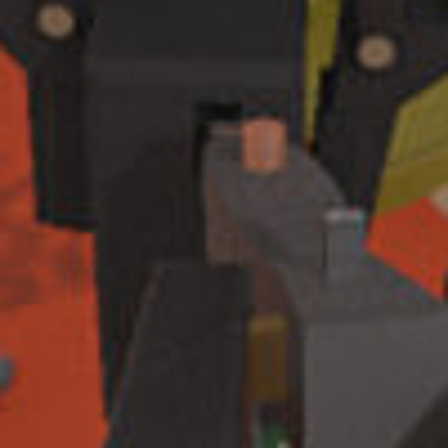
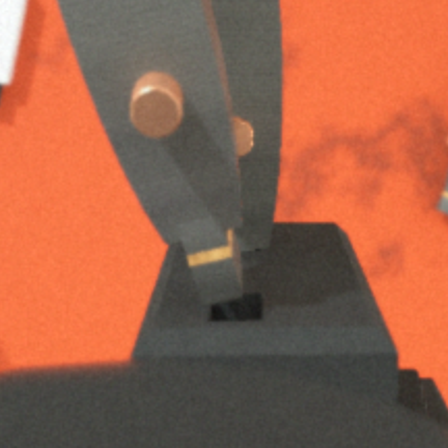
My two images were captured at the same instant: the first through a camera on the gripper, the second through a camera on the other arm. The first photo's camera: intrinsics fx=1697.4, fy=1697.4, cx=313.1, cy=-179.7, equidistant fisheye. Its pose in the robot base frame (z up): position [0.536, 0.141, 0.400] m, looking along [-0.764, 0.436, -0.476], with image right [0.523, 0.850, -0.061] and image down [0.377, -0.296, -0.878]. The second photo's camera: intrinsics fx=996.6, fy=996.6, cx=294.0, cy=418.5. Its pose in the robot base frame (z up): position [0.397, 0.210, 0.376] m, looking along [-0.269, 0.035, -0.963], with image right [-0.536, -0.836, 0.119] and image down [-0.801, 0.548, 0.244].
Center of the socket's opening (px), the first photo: [218, 140]
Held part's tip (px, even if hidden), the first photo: [227, 156]
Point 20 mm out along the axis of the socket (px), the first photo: [207, 226]
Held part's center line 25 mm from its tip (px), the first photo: [266, 224]
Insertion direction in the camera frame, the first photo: [0.01, -0.35, 0.94]
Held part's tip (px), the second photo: [223, 281]
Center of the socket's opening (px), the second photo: [235, 306]
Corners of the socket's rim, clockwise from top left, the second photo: [211, 293], [261, 292], [262, 320], [207, 321]
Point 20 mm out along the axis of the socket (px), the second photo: [232, 124]
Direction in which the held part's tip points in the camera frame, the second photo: [0.22, 0.78, 0.58]
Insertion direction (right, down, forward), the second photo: [0.00, 0.92, 0.38]
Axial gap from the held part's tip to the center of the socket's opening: 2.8 mm
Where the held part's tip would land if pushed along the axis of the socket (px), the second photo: [223, 304]
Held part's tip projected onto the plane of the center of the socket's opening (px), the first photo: [229, 145]
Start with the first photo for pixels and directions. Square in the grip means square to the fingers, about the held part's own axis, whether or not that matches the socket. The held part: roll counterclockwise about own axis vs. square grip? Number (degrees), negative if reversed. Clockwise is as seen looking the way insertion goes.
2
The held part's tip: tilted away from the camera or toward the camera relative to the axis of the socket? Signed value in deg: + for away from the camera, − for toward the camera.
15
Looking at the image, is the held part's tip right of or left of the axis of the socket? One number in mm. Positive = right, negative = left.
1.5
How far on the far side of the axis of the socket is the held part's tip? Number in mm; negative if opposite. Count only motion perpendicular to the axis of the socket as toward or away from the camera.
0.6
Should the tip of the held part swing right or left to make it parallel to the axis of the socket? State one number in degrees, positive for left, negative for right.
-12
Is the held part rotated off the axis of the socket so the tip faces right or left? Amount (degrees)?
Left, 12 degrees
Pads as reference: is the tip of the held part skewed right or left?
Left
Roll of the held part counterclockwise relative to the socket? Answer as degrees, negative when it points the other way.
0
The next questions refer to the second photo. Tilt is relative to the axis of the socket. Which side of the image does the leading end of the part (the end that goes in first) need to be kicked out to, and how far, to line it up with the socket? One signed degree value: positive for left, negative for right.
14°
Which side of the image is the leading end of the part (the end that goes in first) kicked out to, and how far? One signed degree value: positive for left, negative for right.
-14°
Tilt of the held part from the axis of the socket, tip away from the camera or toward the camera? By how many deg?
Away, 13 degrees
